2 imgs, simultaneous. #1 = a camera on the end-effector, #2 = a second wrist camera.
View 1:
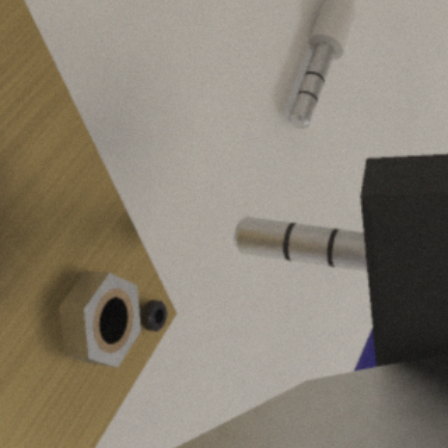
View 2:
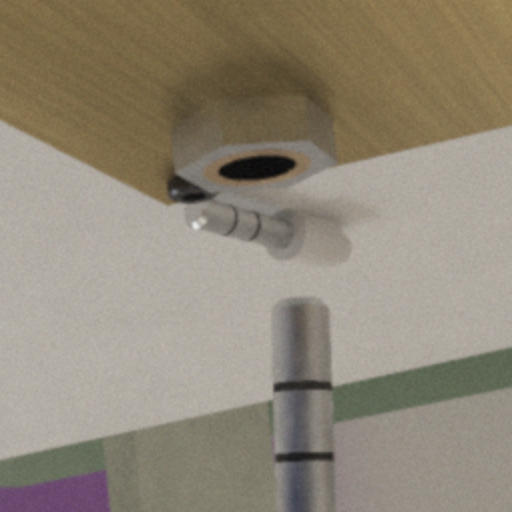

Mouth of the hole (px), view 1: (113, 320)
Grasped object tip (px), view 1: (239, 234)
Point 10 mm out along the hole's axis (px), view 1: (173, 328)
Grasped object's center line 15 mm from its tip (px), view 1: (324, 246)
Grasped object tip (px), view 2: (299, 300)
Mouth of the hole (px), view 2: (257, 167)
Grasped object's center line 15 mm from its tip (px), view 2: (304, 439)
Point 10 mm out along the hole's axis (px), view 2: (270, 278)
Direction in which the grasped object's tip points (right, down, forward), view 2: [-0.03, -1.00, 0.05]
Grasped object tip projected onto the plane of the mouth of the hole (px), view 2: (293, 247)
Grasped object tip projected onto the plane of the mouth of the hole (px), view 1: (208, 231)

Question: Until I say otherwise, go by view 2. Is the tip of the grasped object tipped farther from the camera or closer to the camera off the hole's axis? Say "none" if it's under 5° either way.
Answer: none

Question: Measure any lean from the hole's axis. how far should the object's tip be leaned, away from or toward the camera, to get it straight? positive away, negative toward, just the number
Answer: +3.9°

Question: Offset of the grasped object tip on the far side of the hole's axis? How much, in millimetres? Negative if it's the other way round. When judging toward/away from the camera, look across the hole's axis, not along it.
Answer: 28.2

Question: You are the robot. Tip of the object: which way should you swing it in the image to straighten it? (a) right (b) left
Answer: b

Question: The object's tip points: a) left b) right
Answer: b

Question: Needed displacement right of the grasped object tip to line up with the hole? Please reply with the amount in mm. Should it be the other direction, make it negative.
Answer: -2.6

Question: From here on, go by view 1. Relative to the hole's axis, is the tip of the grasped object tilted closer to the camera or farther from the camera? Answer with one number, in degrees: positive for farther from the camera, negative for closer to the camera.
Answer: -5.7

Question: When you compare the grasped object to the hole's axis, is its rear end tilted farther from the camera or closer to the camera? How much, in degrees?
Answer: 5.7° farther
